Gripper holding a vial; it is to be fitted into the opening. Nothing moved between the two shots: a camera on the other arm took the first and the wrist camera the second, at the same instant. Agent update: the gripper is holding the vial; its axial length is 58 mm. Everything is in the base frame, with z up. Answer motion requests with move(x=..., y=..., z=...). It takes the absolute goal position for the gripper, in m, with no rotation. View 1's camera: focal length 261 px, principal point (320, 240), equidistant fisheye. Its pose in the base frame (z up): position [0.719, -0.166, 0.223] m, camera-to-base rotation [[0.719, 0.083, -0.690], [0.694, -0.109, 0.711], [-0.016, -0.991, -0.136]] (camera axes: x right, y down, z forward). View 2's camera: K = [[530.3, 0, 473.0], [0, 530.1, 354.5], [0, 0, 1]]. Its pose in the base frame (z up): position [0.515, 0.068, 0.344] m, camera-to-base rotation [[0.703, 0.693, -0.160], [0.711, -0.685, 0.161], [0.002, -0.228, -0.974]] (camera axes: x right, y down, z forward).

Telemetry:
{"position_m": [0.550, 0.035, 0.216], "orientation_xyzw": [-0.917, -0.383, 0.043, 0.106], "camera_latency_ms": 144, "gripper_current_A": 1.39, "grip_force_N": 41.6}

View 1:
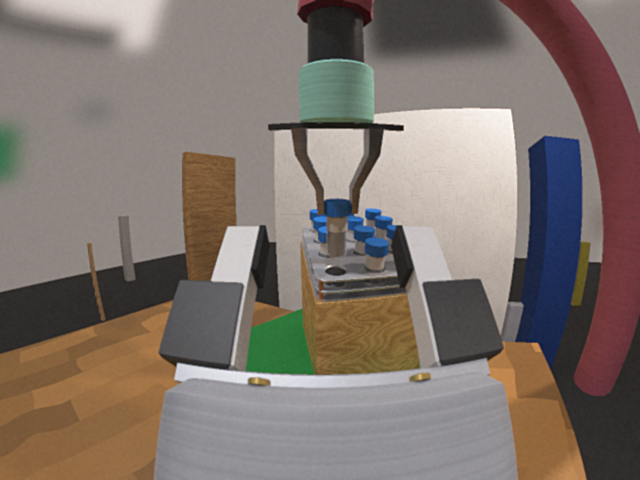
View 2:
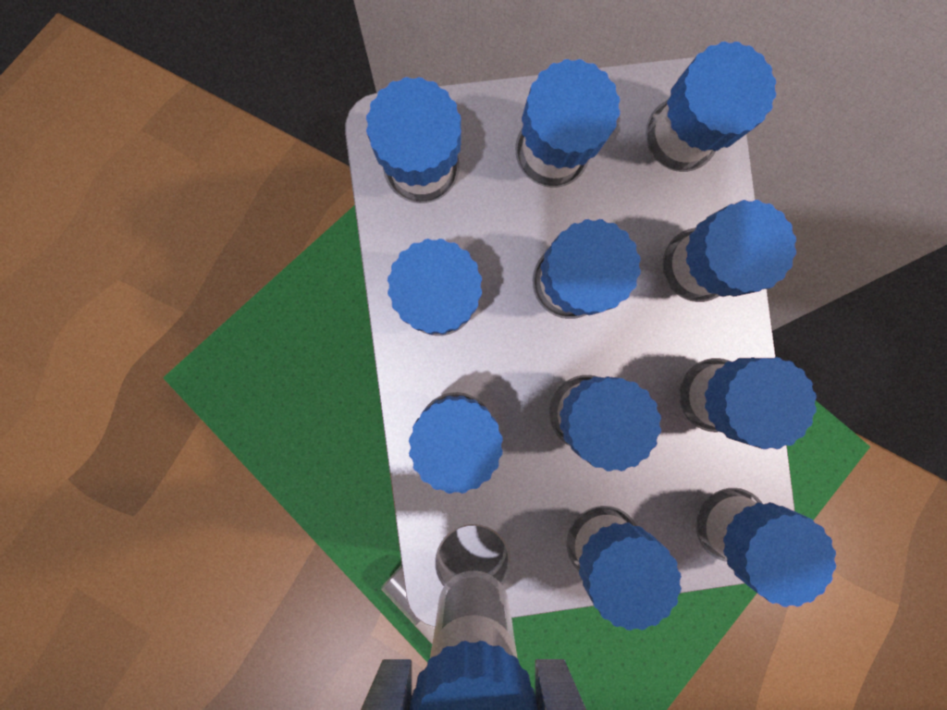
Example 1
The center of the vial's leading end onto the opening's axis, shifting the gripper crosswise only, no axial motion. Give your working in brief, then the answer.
Now at [0.550, 0.035, 0.216]
Move by [-0.003, 0.003, 0.001]
x: 0.550 - 0.003 = 0.547
y: 0.035 + 0.003 = 0.038
z: 0.216 + 0.001 = 0.217
So: move(x=0.547, y=0.038, z=0.217)
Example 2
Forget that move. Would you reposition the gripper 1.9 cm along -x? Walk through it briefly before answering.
Now at [0.550, 0.035, 0.216]
Move by [-0.019, 0.000, 0.000]
x: 0.550 - 0.019 = 0.531
y: 0.035 + 0.000 = 0.035
z: 0.216 + 0.000 = 0.216
So: move(x=0.531, y=0.035, z=0.216)
